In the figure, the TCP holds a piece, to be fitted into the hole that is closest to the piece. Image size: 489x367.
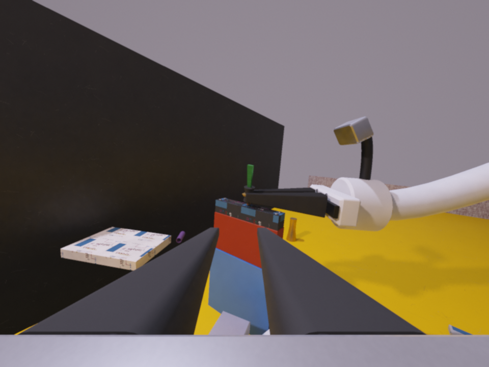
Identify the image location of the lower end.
(248, 204)
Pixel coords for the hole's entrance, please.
(249, 205)
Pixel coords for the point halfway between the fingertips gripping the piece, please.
(245, 195)
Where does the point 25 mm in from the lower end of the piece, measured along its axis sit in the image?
(249, 188)
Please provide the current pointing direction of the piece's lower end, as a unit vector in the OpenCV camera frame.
[-0.04, 0.95, 0.32]
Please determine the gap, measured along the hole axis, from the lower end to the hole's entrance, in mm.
1.1
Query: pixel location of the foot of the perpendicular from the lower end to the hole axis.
(249, 205)
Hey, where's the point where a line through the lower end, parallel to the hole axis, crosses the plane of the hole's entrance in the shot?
(248, 205)
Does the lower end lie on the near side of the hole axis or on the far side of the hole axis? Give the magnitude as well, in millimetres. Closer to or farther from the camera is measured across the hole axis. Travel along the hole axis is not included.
Unclear from this view: somewhere between 3.0 mm to the near side and 20.0 mm to the far side. A closer look or another angle would help.
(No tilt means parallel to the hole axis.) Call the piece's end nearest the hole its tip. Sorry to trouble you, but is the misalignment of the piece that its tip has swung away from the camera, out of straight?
Yes
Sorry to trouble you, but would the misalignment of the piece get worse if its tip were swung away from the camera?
Yes
